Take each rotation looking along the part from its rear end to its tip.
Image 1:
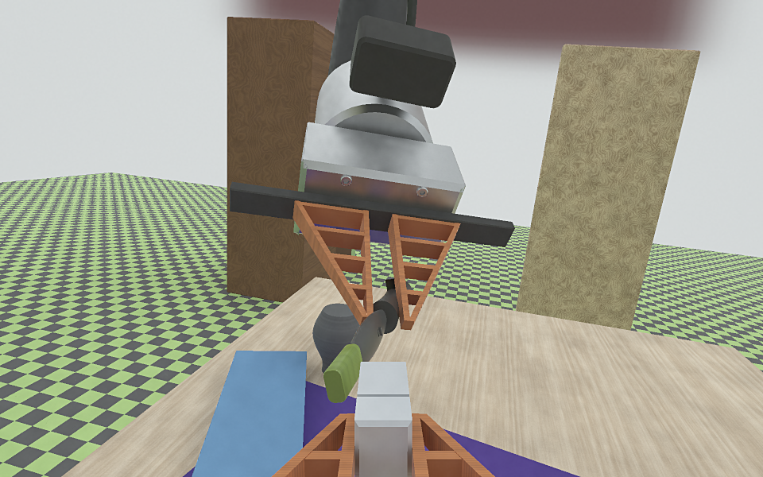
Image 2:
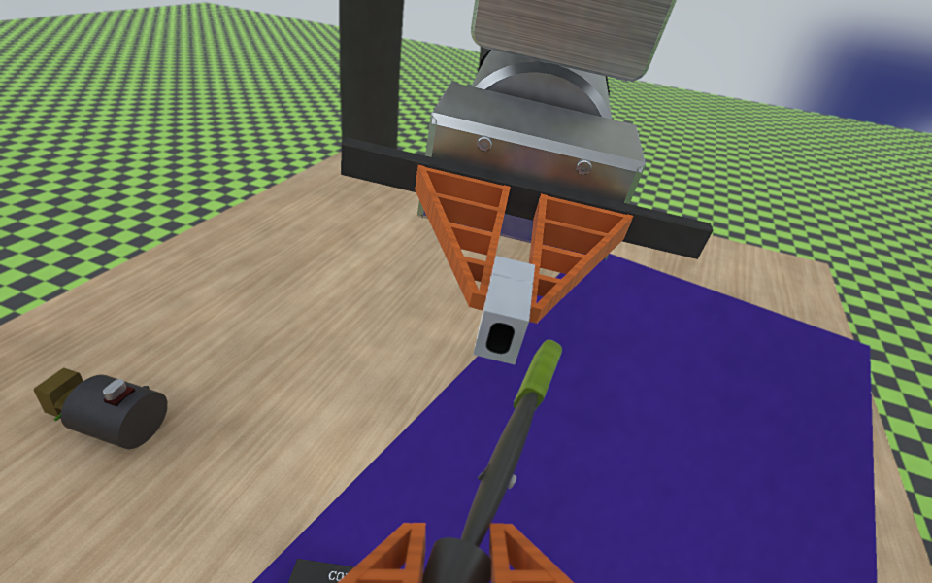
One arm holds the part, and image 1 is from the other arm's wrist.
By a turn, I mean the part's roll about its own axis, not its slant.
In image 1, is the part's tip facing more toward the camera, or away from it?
toward
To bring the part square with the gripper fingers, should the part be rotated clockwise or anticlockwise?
anticlockwise
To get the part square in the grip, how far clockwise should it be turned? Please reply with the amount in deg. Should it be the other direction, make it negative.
-21
